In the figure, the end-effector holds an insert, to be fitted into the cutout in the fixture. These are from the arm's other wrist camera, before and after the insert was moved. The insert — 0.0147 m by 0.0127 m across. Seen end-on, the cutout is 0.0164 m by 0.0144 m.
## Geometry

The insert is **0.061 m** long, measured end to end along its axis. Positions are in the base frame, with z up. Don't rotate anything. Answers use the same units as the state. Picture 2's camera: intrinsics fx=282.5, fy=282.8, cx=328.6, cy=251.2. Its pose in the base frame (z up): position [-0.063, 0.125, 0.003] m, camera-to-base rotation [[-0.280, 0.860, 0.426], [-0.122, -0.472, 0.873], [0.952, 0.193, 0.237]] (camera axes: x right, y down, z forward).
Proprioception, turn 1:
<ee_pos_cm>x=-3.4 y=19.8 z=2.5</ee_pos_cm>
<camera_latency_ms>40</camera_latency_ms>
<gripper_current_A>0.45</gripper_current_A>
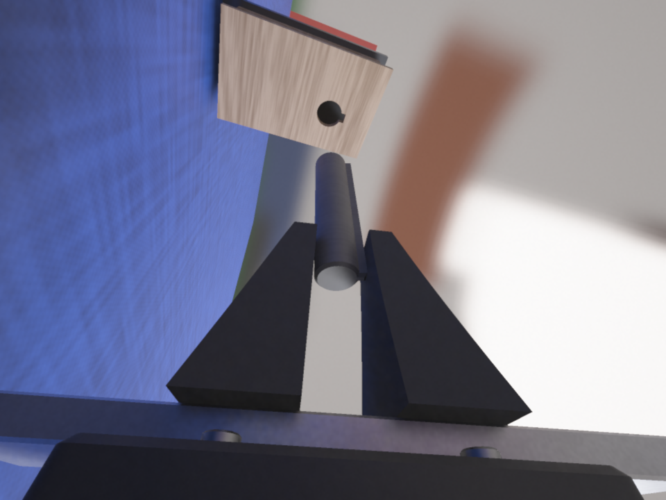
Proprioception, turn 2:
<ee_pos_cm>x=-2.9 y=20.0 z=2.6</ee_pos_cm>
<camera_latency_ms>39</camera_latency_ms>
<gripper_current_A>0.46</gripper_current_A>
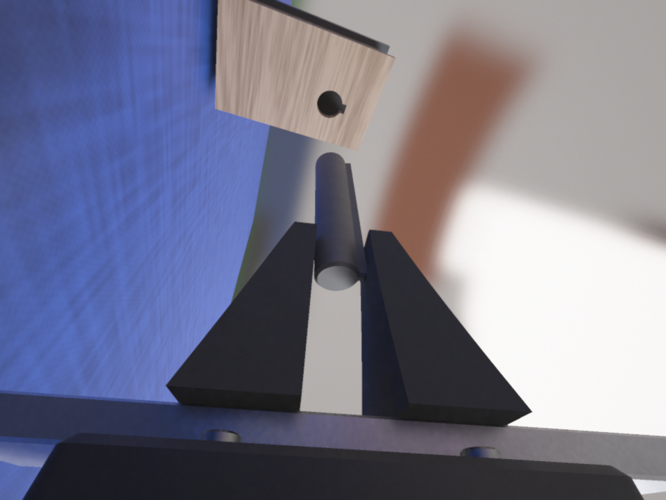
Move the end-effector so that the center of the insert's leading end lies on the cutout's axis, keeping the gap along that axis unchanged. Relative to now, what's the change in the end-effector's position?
x=-0.4 y=-0.1 z=0.0
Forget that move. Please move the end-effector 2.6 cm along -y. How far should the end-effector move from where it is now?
x=0.0 y=-2.6 z=0.0
